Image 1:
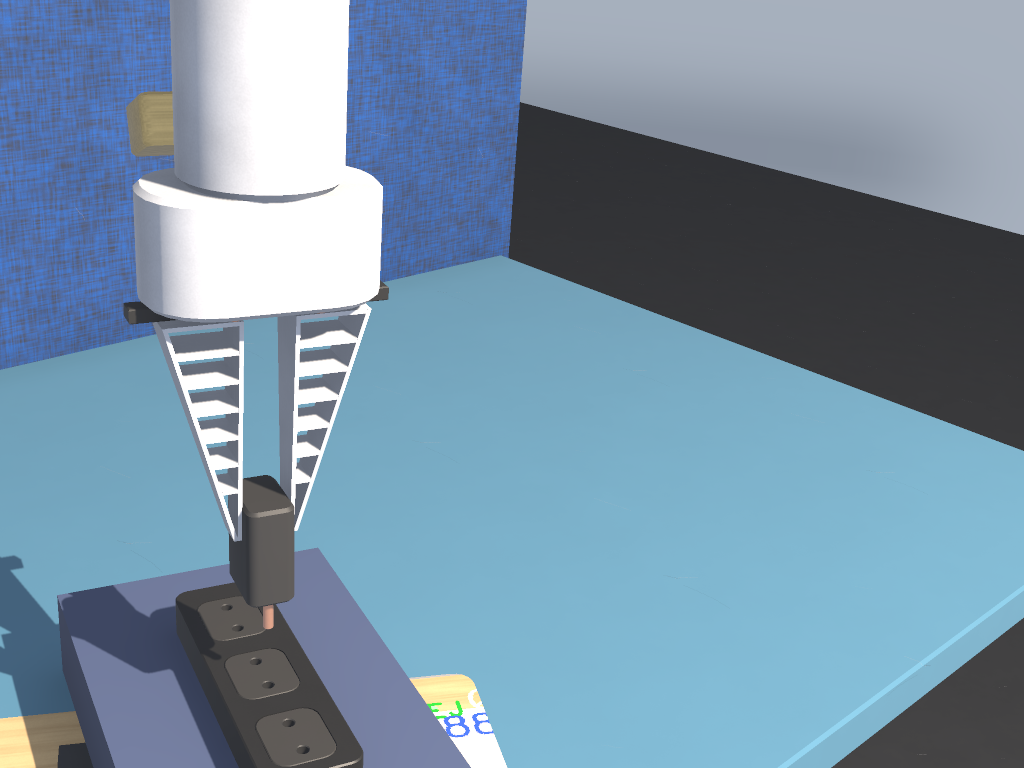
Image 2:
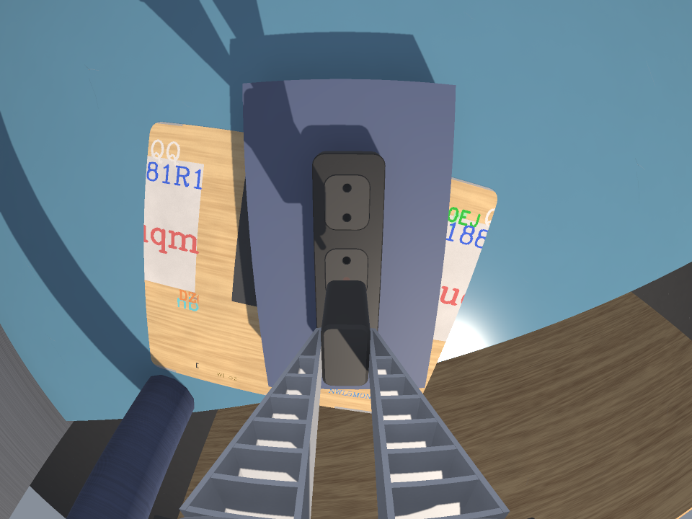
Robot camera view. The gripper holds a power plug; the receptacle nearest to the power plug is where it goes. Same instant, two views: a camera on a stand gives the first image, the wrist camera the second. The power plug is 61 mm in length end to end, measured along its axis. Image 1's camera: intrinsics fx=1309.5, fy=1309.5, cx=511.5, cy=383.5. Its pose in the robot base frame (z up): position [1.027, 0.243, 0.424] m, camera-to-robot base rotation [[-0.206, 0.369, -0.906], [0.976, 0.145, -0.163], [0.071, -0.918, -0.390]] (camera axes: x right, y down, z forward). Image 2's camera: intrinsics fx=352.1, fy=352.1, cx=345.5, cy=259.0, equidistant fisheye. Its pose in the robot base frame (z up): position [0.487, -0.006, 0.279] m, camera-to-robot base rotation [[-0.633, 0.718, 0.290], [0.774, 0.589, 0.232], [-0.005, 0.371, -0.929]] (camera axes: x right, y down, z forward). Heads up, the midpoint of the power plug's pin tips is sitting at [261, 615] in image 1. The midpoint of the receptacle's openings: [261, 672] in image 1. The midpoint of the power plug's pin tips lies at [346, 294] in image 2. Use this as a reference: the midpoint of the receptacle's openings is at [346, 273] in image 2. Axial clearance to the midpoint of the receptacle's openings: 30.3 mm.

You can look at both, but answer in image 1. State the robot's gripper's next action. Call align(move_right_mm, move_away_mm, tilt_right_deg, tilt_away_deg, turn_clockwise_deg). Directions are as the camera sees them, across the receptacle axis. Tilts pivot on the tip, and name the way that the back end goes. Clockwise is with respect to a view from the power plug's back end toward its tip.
align(-0.1, 0.0, 0, 0, 0)
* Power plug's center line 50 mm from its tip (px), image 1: [260, 516]
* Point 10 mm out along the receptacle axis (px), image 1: [261, 654]
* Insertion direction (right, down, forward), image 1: [-0.07, 0.92, 0.39]
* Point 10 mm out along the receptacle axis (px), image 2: [346, 280]
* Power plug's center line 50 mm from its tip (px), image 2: [345, 344]
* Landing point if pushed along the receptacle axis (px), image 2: [346, 273]
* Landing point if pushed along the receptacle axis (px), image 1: [262, 672]
